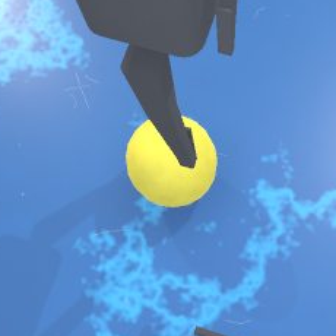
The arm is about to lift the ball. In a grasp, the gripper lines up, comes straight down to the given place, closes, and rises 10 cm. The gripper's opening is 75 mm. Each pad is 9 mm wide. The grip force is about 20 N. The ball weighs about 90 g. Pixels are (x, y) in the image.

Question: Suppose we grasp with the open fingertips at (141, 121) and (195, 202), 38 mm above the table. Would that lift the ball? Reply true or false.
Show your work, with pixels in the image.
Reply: Way in: clear.
The fingers overlap it by 28 mm from their tips.
Width at the pads: 63 mm
Once gripped, the pads press on it about 15° from head-on.
Weight: about 90 g
Center of mass: (172, 161), 3 mm horizontally from the middle of where it's gripped
The pads can hold that.
Answer: true
